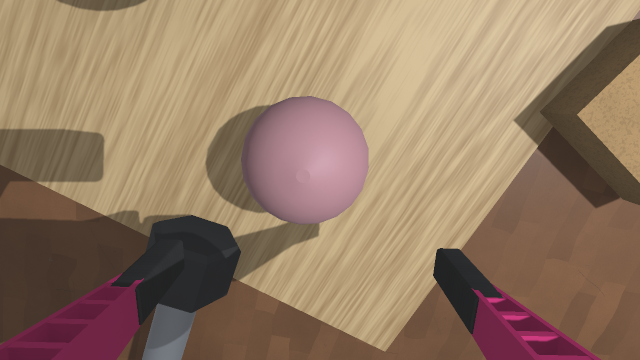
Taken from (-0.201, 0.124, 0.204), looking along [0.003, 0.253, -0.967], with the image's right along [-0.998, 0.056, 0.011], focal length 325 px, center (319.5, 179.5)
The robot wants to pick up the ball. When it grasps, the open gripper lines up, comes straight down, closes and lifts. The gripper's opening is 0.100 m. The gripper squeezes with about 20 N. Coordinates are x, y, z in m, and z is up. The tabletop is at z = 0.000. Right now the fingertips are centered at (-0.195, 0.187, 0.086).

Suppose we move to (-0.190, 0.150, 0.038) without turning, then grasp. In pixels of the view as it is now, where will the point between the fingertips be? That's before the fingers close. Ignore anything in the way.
(298, 147)

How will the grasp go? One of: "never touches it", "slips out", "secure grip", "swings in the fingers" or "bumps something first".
secure grip

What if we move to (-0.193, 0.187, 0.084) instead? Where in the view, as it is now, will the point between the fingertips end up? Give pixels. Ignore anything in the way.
(304, 256)
